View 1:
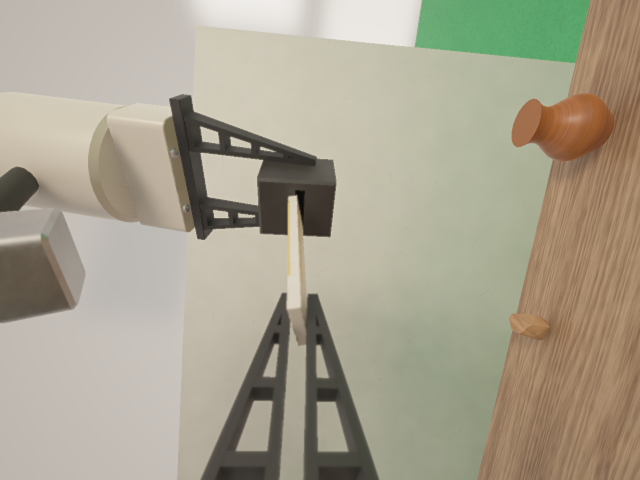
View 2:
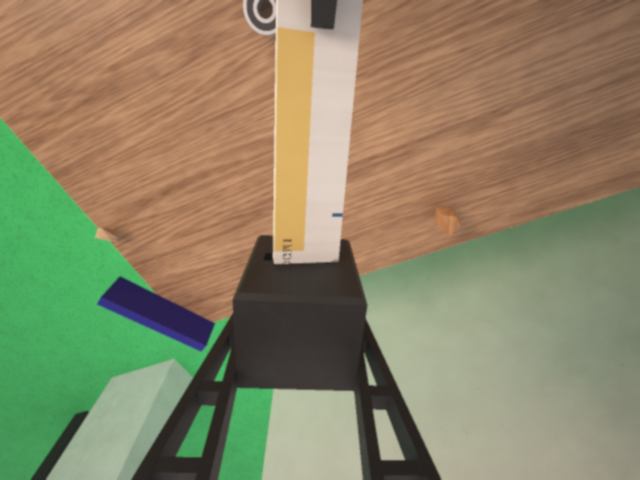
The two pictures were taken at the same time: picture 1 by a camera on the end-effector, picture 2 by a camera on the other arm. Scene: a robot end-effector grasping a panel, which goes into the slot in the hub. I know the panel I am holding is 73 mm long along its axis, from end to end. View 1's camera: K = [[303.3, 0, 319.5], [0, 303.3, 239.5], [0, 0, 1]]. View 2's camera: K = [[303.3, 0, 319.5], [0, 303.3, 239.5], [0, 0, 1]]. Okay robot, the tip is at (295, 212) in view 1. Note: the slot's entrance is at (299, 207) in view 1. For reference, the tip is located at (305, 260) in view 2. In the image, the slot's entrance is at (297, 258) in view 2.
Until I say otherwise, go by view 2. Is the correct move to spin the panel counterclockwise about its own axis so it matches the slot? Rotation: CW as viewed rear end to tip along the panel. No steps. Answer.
no
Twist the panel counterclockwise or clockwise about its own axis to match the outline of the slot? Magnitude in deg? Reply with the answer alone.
clockwise, 11°
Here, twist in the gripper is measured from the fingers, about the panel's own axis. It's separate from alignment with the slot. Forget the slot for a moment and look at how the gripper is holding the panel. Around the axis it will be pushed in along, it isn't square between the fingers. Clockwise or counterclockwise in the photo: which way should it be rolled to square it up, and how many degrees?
clockwise, 11 degrees
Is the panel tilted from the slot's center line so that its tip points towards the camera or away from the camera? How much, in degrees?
towards, 3°
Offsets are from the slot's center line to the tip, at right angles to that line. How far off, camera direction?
1.8 mm too close to the camera.
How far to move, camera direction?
1.8 mm away from the camera.
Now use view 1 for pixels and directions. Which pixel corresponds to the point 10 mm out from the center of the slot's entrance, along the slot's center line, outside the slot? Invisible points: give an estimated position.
(298, 218)
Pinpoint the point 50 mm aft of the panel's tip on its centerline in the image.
(297, 279)
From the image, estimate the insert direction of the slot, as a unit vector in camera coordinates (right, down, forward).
[-0.02, -0.58, 0.81]
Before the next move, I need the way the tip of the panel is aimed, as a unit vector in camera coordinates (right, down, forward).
[-0.08, -0.58, 0.81]
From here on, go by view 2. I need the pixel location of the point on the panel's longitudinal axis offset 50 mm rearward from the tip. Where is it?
(315, 73)
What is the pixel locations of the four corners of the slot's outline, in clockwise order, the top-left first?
(265, 252), (329, 256), (329, 263), (263, 260)
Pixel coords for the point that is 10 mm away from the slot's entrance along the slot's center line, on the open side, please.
(298, 227)
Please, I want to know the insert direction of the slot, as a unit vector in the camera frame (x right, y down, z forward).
[-0.07, 0.91, 0.40]
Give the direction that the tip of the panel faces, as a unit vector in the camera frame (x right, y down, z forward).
[-0.06, 0.94, 0.35]
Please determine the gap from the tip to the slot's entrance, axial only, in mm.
0.3 mm
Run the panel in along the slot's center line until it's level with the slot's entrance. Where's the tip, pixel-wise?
(305, 261)
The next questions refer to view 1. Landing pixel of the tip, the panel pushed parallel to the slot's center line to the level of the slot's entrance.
(295, 212)
